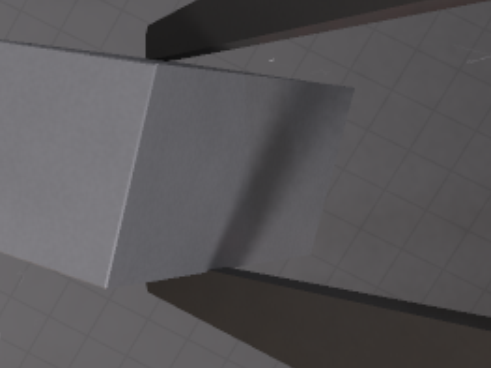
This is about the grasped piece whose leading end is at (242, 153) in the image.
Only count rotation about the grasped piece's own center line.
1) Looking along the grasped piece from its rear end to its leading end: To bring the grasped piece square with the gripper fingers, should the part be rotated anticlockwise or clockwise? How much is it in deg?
Anticlockwise, 13°
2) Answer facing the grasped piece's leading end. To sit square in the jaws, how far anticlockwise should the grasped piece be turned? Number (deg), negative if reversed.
-13
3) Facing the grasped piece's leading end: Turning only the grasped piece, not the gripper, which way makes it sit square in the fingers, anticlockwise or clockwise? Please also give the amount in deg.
Clockwise, 13°
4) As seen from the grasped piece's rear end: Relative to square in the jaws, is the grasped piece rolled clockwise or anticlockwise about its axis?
Clockwise
